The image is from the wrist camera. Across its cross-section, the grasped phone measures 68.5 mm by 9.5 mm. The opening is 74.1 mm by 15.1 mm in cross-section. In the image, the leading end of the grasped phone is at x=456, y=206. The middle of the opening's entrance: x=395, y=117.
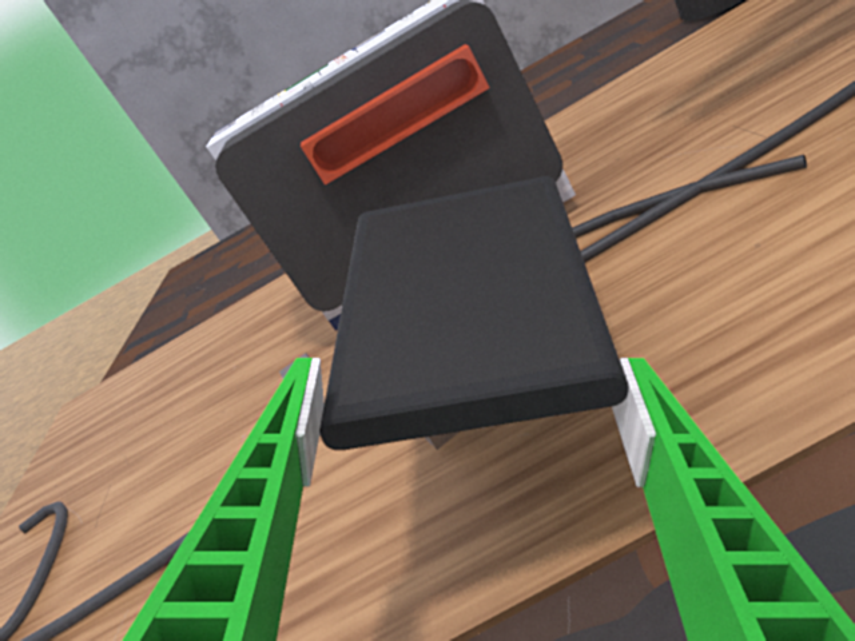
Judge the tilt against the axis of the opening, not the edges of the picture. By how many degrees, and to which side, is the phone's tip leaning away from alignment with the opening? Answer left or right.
7 degrees, right
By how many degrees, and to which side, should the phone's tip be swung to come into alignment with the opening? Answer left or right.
7 degrees, left
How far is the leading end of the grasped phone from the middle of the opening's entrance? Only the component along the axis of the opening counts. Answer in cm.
Can't tell exactly from nearly end-on: about 3.7 to 6.9 cm. A look from the side would settle it.
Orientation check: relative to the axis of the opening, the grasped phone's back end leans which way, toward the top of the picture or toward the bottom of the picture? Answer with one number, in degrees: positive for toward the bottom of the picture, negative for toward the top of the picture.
8
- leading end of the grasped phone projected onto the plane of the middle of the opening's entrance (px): x=432, y=164
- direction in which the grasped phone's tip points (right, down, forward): [0.00, -0.54, 0.84]
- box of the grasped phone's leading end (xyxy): [360, 178, 554, 232]
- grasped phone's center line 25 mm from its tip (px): x=458, y=239
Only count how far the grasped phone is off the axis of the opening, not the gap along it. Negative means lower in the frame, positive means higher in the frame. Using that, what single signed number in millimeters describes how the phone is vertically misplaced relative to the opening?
-19 mm
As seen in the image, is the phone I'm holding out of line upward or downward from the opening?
downward
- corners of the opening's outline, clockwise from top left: x=306, y=147, x=466, y=52, x=484, y=86, x=326, y=179
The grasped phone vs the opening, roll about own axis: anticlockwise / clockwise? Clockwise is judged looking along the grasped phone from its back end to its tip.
clockwise
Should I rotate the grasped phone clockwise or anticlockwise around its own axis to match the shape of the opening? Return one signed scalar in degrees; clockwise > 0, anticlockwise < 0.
-16
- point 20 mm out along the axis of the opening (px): x=399, y=126
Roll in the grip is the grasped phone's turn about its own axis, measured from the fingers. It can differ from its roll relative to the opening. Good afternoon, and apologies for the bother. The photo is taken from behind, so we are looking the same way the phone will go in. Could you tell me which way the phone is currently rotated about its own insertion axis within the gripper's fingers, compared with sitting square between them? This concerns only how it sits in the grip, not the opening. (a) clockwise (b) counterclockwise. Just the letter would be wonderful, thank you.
b
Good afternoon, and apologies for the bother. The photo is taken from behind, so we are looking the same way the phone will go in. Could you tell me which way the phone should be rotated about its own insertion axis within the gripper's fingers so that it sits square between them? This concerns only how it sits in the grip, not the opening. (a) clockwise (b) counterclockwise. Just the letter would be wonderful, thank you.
a
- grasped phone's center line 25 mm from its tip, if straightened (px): x=469, y=228
